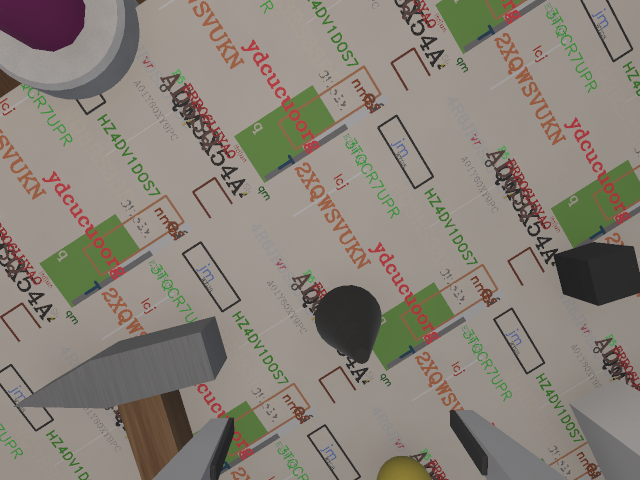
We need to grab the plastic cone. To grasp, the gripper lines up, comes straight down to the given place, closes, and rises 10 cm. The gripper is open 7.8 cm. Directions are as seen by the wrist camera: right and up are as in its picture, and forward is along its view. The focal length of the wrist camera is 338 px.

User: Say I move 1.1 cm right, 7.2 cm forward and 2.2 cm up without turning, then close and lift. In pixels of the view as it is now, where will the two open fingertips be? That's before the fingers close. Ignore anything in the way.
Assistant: (285, 317) and (421, 314)

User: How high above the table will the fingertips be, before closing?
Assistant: 4.6 cm

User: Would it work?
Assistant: No
